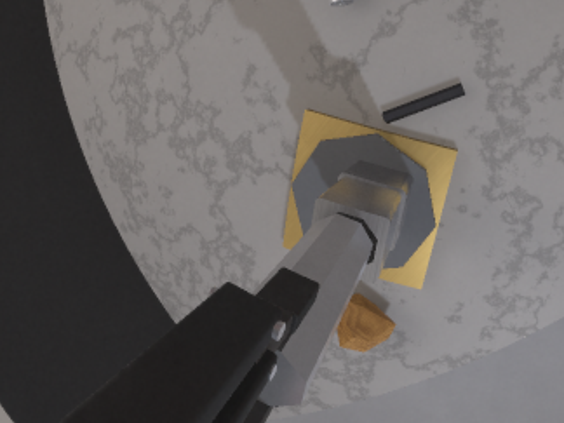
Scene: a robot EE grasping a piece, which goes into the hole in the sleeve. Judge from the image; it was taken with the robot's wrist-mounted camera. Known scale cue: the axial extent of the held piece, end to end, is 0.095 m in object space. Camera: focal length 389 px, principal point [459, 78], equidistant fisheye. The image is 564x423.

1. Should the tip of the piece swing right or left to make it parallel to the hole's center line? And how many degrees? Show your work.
Tip at [341, 243]
30 mm back along its center line: [321, 273]
If it were straight, that would be at [322, 270]
The difference has a component of 0.6 px left
At about 2.18 px/mm, that's 0.6 / 2.18 = 0.3 mm
Its back end leans asin(0.3 / 30) = 1° that way, so its tip points right
Answer: Left, 1 deg

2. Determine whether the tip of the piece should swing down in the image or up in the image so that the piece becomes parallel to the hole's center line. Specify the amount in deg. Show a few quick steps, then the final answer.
Tip at [341, 243]
30 mm back along its center line: [321, 273]
If it were straight, that would be at [322, 270]
The difference has a component of 2.8 px down in the image
At about 2.01 px/mm, that's 2.8 / 2.01 = 1.4 mm
Its back end leans asin(1.4 / 30) = 3° that way, so its tip points up in the image
Answer: Down, 3 deg

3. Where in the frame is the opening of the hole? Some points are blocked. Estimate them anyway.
[346, 242]

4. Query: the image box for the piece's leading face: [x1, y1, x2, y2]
[311, 214, 372, 270]

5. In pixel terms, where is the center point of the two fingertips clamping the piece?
[288, 325]

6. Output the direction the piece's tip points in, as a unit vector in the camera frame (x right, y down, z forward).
[0.01, -0.05, 1.00]

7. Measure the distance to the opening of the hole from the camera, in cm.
20.3 cm

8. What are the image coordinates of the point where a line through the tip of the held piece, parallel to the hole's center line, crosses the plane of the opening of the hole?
[342, 241]

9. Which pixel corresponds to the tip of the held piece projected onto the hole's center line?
[344, 244]
